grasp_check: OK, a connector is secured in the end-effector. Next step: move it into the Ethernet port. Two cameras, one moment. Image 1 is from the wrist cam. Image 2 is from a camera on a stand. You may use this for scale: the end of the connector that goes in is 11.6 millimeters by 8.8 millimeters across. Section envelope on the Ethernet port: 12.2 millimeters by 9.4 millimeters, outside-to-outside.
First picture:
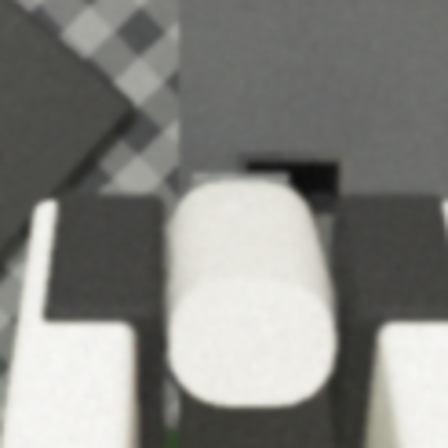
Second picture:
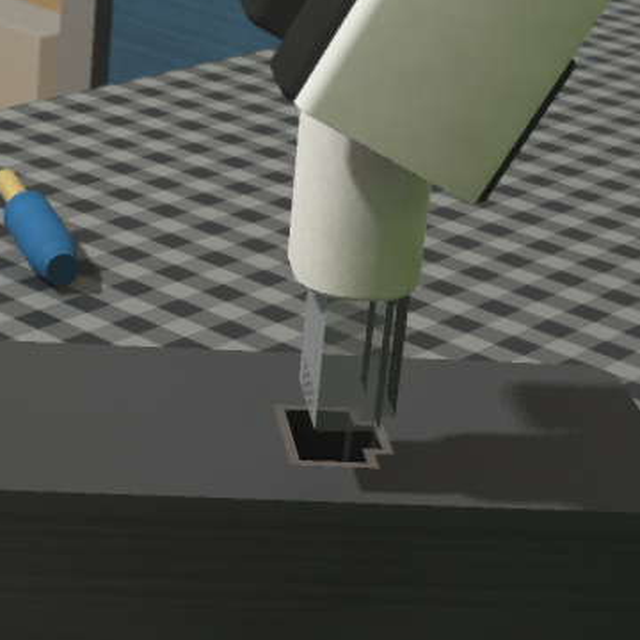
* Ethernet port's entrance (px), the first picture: (293,187)
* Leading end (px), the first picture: (239,199)
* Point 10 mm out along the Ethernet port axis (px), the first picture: (299,211)
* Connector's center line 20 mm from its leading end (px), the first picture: (243,249)
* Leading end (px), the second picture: (338,406)
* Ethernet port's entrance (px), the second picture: (324,435)
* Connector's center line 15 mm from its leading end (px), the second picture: (352,272)
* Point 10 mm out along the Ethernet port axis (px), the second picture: (335,351)
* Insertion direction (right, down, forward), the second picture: [-0.07, 0.90, 0.43]
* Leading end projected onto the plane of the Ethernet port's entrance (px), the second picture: (330,466)
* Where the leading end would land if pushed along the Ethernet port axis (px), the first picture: (237,183)

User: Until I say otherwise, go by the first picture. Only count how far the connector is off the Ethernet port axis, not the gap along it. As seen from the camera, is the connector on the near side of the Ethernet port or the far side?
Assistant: near

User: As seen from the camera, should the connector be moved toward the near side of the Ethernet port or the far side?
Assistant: far

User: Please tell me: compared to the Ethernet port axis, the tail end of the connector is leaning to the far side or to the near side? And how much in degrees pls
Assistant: 2° to the near side

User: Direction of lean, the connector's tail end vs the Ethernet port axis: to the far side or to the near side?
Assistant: Near side

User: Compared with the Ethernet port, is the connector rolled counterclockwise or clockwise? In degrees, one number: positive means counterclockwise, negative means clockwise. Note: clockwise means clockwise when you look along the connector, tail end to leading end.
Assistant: 0
